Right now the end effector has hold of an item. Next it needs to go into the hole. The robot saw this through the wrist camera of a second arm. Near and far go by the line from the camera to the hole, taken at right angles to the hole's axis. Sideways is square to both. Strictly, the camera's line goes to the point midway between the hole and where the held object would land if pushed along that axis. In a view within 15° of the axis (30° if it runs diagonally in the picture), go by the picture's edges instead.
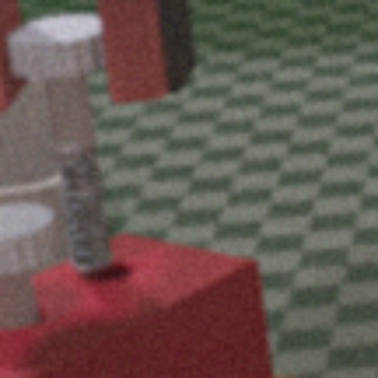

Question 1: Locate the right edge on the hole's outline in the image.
[133, 266]

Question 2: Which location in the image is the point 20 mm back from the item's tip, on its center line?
[74, 137]

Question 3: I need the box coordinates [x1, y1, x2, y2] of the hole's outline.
[87, 261, 133, 279]

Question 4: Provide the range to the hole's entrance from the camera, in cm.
34.2 cm

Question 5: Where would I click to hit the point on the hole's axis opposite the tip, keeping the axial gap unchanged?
[109, 261]

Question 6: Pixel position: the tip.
[92, 262]

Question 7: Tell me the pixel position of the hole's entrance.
[110, 270]

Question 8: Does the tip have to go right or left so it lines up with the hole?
Right

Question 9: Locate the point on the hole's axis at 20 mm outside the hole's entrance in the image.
[92, 146]

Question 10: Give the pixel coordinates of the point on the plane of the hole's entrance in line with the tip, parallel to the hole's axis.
[93, 271]
